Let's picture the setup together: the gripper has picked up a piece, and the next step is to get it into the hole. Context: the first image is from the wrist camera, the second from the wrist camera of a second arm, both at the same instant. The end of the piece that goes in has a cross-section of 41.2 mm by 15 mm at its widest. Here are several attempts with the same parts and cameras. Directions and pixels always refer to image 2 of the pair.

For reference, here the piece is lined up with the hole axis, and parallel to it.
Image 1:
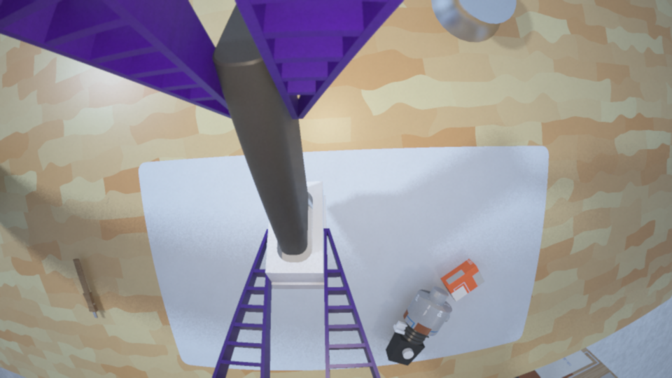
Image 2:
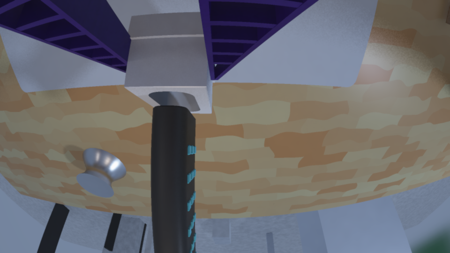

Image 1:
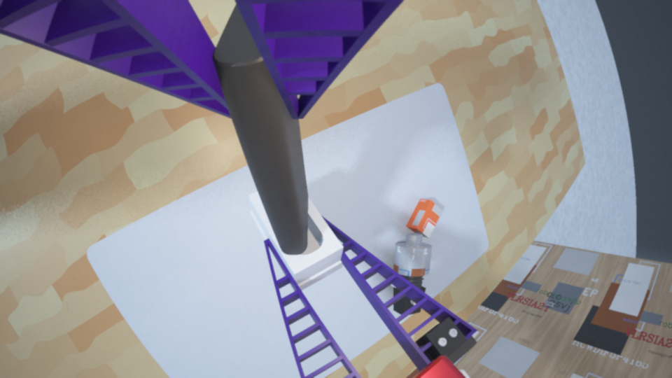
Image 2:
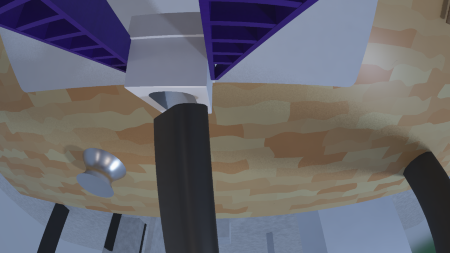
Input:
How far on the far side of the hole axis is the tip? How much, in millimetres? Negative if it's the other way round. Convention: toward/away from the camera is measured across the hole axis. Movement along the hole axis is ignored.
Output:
-3.2

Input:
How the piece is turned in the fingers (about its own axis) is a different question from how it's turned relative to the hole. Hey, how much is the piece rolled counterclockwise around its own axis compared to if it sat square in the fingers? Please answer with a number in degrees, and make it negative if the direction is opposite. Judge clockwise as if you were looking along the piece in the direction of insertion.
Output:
0.0

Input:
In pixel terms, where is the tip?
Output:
(177, 113)

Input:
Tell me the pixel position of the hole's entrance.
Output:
(177, 103)

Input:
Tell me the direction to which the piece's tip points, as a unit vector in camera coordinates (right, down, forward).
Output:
[-0.07, -0.99, 0.14]
